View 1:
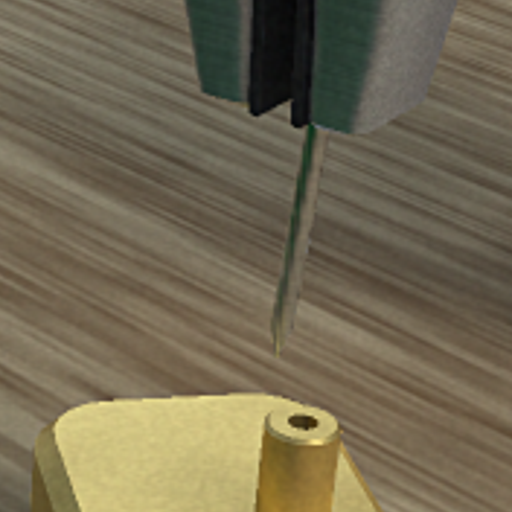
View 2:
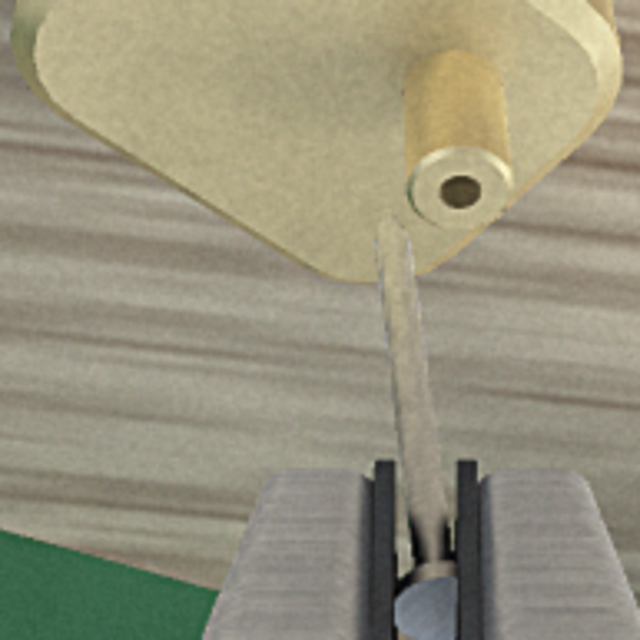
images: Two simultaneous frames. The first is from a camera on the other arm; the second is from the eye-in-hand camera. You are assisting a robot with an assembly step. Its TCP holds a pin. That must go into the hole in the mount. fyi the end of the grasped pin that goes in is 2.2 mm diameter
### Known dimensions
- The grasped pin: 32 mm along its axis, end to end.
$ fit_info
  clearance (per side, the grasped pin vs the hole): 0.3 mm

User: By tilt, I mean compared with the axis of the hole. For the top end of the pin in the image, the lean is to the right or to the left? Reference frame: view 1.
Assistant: right

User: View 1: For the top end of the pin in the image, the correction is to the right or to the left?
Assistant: left

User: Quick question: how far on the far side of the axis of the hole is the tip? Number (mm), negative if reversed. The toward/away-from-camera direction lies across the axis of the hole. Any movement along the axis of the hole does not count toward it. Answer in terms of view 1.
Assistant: 4.2

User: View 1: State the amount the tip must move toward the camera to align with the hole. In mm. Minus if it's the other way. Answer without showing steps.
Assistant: 4.2

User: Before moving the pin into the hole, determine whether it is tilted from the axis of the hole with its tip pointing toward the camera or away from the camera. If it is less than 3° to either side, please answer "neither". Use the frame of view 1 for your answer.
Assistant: neither
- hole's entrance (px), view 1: (303, 422)
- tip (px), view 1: (276, 356)
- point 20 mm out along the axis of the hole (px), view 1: (326, 217)
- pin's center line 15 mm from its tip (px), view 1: (303, 207)
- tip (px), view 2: (388, 208)
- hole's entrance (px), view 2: (460, 192)
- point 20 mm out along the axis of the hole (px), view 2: (476, 413)
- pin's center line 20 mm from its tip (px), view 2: (417, 434)
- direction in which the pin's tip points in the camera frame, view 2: [-0.09, -0.56, 0.82]
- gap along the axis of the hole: 4.1 mm
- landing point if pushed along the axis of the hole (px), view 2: (387, 168)
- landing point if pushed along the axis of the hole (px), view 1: (271, 396)

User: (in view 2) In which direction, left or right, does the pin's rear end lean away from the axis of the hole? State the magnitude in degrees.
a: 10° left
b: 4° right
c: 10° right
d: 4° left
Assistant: b

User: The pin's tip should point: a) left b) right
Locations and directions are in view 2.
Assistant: b
